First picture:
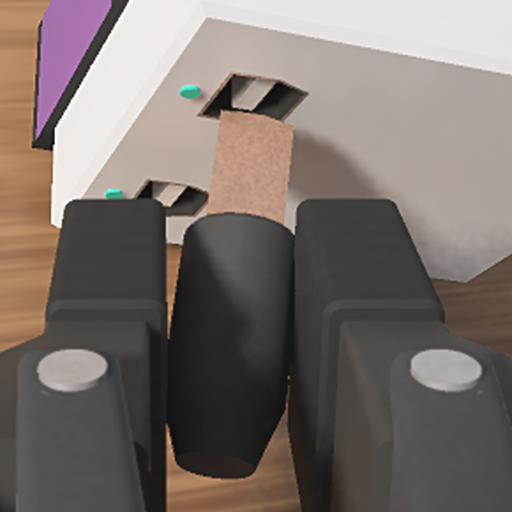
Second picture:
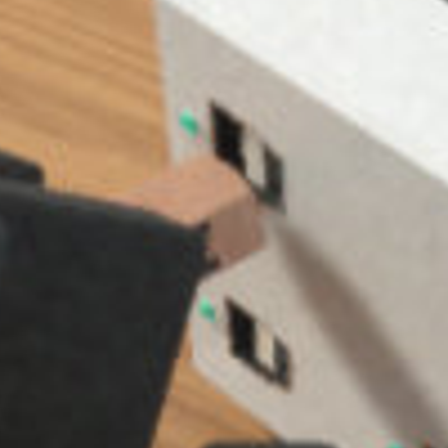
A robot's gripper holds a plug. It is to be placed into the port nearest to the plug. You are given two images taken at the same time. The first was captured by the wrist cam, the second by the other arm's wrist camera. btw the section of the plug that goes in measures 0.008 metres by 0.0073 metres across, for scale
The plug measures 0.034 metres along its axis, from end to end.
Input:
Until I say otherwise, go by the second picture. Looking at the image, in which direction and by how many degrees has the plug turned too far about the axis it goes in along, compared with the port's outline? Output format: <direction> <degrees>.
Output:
counterclockwise 19
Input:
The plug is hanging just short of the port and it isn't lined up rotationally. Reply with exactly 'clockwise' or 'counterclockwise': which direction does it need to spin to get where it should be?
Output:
clockwise
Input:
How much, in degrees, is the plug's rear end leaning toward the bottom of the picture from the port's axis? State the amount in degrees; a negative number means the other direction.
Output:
-8
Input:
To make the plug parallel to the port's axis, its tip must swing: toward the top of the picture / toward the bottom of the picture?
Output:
up
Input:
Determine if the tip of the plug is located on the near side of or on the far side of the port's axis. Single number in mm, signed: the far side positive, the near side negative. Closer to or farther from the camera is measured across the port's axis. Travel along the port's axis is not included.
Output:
1.5
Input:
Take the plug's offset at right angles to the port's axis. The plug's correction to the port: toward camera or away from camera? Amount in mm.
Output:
Toward camera, 1.5 mm.
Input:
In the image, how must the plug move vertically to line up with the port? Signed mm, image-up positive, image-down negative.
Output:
+2.4 mm
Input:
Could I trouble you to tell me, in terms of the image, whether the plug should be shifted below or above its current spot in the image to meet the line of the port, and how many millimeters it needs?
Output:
Above, 2.4 mm
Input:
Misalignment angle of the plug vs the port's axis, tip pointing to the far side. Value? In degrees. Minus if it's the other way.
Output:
-4
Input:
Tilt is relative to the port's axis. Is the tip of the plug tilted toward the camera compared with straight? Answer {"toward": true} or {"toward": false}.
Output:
{"toward": true}
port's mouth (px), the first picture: x=254, y=101
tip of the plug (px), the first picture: x=255, y=134
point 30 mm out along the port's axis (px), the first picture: x=266, y=397
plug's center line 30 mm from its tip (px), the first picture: x=220, y=419
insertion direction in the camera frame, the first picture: [0.00, -0.89, 0.46]
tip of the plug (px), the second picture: x=238, y=203
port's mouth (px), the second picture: x=247, y=161
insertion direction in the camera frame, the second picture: [0.70, -0.58, 0.43]
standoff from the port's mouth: 2.3 mm
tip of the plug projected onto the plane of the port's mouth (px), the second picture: x=257, y=189
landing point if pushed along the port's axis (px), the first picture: x=254, y=114
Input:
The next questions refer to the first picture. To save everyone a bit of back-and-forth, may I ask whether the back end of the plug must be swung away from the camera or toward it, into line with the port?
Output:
Away
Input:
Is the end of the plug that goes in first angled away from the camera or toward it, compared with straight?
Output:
away
